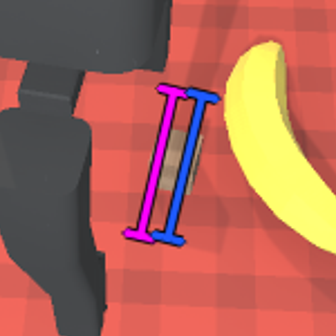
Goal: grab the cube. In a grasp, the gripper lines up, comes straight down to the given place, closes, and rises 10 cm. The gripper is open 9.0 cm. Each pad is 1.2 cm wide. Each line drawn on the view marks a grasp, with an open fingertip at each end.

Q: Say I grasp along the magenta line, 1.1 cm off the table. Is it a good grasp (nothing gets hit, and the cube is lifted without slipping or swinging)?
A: Yes
